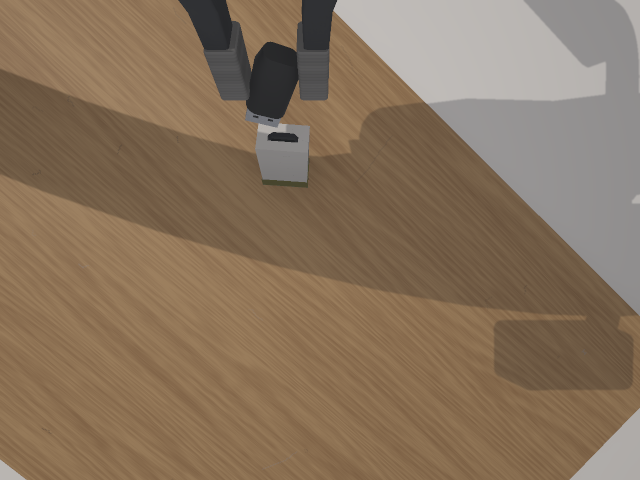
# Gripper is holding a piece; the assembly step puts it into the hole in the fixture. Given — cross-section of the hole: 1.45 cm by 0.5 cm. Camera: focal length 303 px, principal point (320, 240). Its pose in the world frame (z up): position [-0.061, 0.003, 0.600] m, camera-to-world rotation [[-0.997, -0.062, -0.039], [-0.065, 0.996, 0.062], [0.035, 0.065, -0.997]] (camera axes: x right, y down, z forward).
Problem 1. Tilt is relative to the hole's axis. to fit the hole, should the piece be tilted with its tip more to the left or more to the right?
right
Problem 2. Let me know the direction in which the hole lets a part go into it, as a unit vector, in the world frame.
[0.00, 0.37, -0.93]
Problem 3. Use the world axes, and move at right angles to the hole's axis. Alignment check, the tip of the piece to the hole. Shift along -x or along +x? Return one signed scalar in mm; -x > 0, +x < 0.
8.7
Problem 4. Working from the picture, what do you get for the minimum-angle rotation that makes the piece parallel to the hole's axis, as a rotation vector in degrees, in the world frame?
[2, 16, 6]
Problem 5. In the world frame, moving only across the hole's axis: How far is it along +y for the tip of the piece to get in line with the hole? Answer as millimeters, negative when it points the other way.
-0.1
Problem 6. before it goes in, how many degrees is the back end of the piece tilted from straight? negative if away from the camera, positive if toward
+5°
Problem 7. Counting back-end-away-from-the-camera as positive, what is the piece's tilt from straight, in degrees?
-5 degrees
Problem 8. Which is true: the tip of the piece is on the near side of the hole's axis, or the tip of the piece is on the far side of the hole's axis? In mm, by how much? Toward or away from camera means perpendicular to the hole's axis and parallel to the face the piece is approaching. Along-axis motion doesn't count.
1.7 mm to the far side
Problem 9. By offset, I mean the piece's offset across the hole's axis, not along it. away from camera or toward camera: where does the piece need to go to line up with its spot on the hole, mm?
toward camera, 1.7 mm
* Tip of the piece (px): (261, 120)
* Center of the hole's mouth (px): (283, 137)
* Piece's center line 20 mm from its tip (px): (271, 88)
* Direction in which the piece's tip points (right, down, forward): [-0.35, 0.25, 0.90]
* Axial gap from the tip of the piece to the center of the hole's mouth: 11.1 mm
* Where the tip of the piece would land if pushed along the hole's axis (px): (264, 136)
